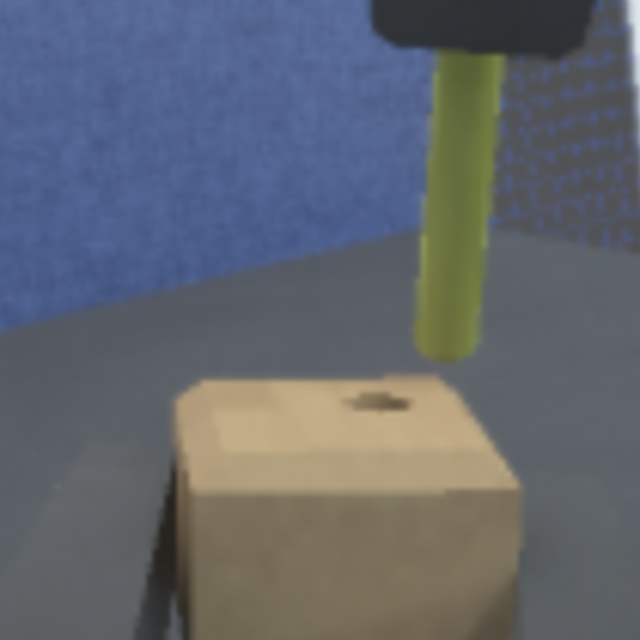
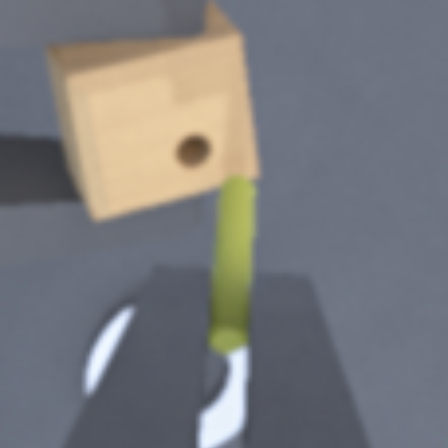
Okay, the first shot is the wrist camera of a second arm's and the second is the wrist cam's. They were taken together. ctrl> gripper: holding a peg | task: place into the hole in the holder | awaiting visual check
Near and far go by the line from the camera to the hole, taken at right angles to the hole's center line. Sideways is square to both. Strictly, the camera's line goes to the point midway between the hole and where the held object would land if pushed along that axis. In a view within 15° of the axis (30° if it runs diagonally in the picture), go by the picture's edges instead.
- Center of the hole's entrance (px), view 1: (378, 402)
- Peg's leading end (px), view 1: (445, 349)
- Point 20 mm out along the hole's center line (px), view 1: (388, 106)
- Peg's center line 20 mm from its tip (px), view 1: (466, 90)
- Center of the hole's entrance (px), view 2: (193, 151)
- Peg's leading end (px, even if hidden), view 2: (237, 187)
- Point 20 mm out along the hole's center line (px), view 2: (245, 230)
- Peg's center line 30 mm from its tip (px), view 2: (228, 328)
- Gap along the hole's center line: 2.6 mm
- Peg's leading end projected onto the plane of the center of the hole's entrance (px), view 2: (230, 178)
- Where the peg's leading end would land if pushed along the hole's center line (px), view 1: (443, 386)

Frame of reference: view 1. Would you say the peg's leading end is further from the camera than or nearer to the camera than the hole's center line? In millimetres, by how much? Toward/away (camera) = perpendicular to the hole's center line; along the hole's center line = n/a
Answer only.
Further, 5.0 mm

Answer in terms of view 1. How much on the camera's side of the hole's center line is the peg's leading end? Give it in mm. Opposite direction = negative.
-5.0

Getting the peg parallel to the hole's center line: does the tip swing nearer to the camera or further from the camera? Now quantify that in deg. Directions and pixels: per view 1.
Nearer, 20.1 degrees

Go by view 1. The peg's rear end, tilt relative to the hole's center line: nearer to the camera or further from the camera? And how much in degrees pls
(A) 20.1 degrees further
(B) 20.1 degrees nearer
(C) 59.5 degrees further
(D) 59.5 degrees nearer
B

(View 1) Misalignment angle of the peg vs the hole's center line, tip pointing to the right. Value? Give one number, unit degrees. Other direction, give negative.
-1.8

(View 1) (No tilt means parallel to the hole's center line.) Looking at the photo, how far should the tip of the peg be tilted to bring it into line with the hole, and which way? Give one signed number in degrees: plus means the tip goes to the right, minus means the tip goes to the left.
1.8°

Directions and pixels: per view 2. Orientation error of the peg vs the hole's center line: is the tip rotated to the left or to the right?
Right

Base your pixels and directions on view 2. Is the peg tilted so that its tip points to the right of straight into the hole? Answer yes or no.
yes
